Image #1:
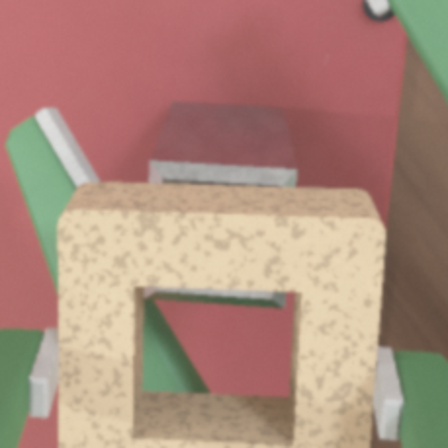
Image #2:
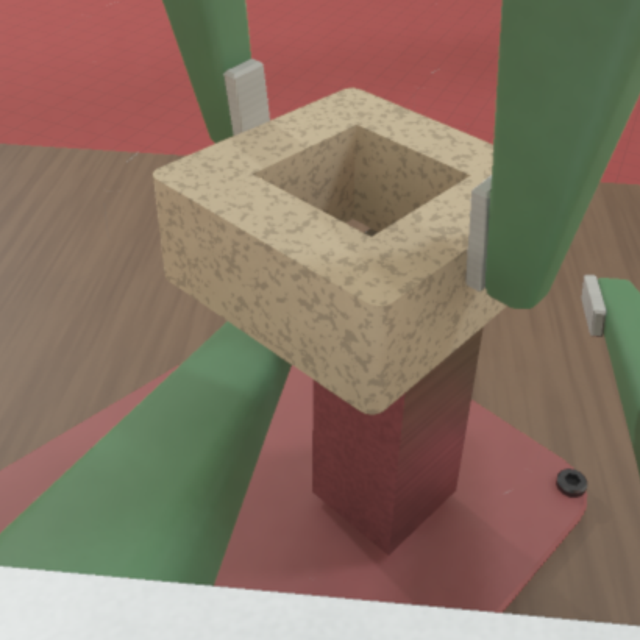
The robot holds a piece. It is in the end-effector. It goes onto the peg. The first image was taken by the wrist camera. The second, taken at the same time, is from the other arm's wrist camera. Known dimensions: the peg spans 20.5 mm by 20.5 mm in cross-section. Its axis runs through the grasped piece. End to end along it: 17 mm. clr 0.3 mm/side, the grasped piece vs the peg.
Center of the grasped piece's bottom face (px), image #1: [217, 324]
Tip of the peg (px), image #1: [217, 239]
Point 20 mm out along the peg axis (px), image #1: [215, 279]
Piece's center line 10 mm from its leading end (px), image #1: [216, 348]
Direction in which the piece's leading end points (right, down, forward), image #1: [0.10, -0.29, 0.95]
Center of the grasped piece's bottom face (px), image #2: [358, 274]
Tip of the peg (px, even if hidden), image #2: [406, 251]
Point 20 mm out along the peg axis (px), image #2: [416, 140]
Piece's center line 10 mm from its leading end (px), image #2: [361, 218]
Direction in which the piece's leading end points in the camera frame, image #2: [-0.06, 0.82, 0.56]
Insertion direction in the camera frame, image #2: [-0.06, 0.82, 0.56]
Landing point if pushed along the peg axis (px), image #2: [357, 286]
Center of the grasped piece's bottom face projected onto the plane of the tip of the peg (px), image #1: [217, 320]
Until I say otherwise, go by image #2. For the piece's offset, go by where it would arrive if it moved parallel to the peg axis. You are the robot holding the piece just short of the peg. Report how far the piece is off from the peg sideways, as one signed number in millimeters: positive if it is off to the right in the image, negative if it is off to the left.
-7.1 mm
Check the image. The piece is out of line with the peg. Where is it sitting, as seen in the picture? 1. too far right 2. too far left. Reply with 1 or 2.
2
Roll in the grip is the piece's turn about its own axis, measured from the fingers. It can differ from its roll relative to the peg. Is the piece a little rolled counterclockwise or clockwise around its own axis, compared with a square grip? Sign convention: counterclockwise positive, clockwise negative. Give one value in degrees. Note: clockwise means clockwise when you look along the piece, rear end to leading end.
1
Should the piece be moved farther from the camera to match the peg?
Yes
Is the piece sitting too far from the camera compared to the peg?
No
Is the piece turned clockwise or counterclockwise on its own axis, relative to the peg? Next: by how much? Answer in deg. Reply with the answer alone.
2° counterclockwise
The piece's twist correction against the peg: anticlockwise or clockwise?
The twist correction is clockwise.
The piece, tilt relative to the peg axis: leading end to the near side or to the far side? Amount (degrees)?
0°
